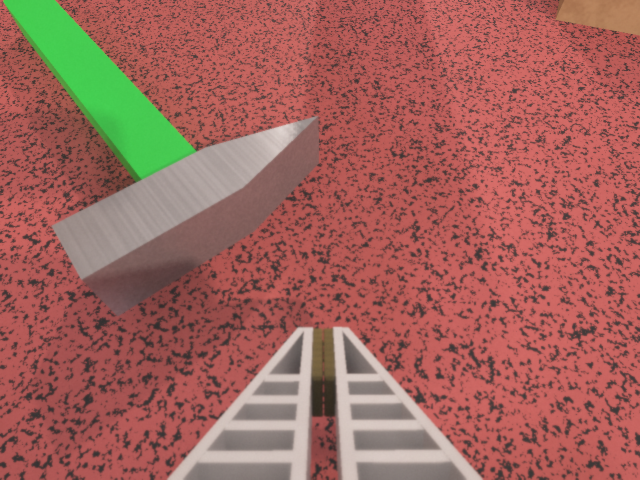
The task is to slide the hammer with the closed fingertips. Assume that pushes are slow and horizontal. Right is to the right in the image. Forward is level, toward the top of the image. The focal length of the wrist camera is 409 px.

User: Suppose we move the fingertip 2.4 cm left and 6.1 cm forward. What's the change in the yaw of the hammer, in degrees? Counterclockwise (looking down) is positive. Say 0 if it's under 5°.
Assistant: 28

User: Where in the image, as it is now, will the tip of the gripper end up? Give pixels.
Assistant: (248, 162)

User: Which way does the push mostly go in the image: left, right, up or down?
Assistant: up

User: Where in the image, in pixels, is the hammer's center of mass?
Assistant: (178, 193)

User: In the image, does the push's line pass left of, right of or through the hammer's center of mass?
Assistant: Right of it
